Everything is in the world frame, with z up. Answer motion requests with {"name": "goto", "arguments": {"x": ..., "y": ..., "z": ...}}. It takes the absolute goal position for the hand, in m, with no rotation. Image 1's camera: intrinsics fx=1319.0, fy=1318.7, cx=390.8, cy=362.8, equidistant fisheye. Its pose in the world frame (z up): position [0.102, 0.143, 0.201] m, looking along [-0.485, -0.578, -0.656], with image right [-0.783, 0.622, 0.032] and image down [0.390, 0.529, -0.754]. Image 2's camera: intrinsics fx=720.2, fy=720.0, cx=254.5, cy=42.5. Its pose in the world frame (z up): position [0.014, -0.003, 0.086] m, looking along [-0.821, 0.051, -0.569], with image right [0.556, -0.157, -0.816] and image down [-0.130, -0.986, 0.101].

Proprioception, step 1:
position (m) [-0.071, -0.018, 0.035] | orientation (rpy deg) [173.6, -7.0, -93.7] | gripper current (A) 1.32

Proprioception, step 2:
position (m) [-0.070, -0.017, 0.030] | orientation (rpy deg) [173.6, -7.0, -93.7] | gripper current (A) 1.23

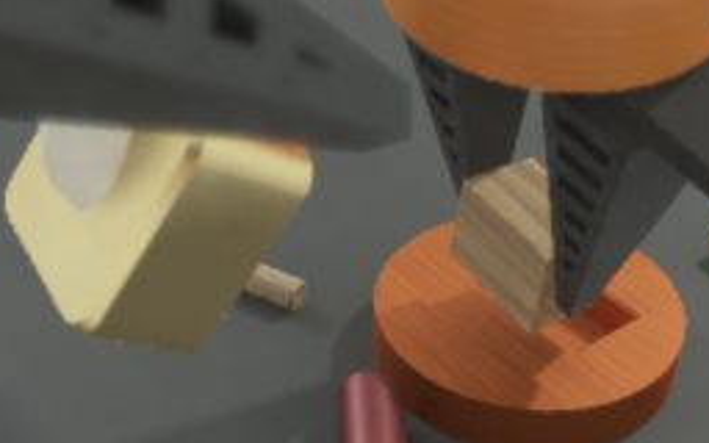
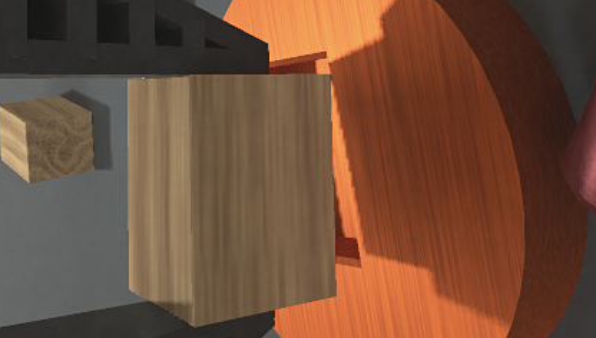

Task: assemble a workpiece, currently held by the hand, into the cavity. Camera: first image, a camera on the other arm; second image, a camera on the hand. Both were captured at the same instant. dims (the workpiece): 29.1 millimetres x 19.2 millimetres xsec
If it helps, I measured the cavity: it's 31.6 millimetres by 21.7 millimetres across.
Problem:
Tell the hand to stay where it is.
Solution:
{"name": "goto", "arguments": {"x": -0.070, "y": -0.017, "z": 0.030}}
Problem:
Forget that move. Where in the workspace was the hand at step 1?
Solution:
[-0.071, -0.018, 0.035]
